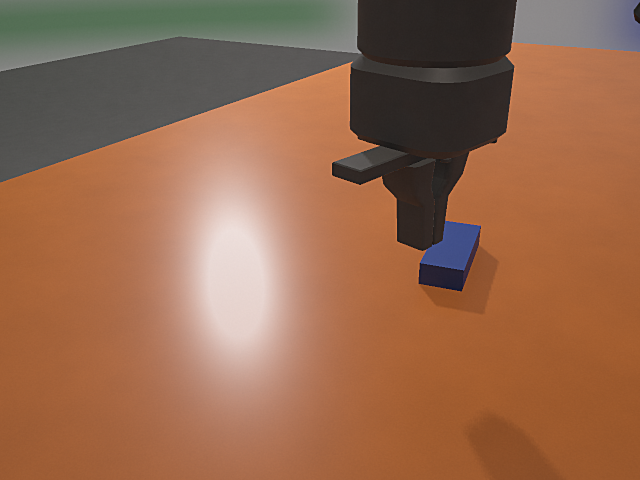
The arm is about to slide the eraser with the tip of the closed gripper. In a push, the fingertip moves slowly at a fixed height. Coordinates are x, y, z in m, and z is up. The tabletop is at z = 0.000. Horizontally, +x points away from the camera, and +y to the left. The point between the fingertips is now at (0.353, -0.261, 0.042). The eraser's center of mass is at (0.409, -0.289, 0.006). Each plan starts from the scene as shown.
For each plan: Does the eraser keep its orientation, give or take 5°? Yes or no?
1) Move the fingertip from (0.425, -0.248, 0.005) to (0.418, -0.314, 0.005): No
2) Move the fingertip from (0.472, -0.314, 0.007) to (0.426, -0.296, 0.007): Yes
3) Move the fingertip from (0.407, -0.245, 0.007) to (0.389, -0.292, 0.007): No
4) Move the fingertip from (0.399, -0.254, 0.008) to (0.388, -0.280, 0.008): No
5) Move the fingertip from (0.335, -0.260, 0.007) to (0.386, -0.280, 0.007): Yes
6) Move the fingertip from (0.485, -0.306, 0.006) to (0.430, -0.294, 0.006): Yes
